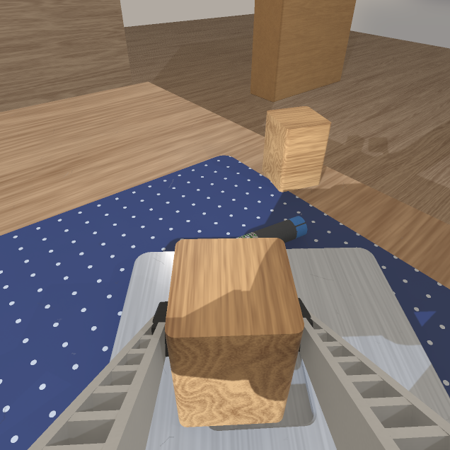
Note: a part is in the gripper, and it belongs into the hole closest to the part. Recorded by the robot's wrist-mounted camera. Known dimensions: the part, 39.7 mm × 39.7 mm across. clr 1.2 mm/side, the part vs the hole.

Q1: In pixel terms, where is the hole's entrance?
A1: [256, 370]

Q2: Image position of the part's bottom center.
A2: [229, 371]

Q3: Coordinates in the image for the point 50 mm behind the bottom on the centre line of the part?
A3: [232, 293]

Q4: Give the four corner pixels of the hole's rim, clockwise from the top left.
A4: [207, 328], [295, 325], [316, 422], [206, 428]

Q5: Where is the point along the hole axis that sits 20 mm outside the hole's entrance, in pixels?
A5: [259, 344]

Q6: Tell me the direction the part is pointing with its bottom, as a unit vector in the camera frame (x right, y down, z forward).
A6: [-0.03, 0.82, 0.57]

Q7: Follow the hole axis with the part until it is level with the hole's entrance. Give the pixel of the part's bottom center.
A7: [229, 375]

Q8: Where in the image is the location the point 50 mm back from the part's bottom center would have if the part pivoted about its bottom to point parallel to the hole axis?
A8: [232, 293]

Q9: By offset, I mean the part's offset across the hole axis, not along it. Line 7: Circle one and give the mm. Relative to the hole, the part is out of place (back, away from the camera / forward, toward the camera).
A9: Forward, toward the camera, 3.4 mm

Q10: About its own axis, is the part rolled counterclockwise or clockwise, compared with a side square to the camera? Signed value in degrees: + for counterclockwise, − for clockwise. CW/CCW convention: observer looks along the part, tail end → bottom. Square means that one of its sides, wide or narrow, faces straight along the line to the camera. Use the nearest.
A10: 4

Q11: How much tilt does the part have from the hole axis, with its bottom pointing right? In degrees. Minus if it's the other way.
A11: 0
